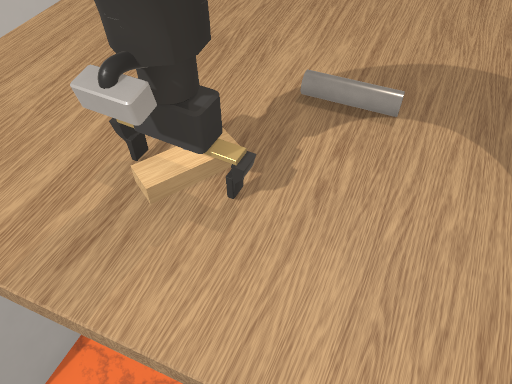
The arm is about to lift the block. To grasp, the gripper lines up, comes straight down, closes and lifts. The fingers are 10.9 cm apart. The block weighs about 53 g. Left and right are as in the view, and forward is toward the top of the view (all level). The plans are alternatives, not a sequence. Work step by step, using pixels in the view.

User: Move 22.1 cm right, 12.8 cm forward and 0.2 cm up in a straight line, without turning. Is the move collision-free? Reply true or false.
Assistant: Path of the gripper's tip: (186, 172) to (378, 94)
Height above the table: 0.7 cm to 0.9 cm
After 19.8 cm, a finger hits the solid steel rod at (301, 86).
Answer: false

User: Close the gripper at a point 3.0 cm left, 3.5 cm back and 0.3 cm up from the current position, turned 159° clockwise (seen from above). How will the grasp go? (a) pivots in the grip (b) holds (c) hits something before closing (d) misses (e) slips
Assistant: Open fingertips: (96, 191) and (205, 200)
Their height above the table: 1.0 cm
Way in: clear.
The fingers overlap it by 1.2 cm from their tips.
They meet a corner or a slope.
That's too steep for friction to hold.
Answer: e

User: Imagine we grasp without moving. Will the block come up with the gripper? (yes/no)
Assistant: Open fingertips: (143, 155) and (232, 189)
Their height above the table: 0.7 cm
Way in: clear.
The fingers overlap it by 1.5 cm from their tips.
Width at the pads: 4.9 cm
Once gripped, the pads press on it about 10° from head-on.
Weight: about 53 g
Center of mass: (188, 163), 0.9 cm horizontally from the middle of where it's gripped
The pads can hold that.
Answer: yes

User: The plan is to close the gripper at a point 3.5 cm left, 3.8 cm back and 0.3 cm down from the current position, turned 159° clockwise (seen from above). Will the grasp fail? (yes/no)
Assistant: Open fingertips: (92, 197) and (201, 206)
Their height above the table: 0.5 cm
Way in: clear.
The fingers overlap it by 1.8 cm from their tips.
They only catch its edge, so the first finger pushes it aside.
Answer: yes

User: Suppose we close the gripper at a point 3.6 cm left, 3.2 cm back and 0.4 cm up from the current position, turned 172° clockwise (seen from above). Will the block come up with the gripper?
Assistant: Open fingertips: (97, 180) and (196, 207)
Their height above the table: 1.1 cm
Way in: clear.
The fingers overlap it by 1.2 cm from their tips.
They meet a corner or a slope.
That's too steep for friction to hold.
Answer: No.
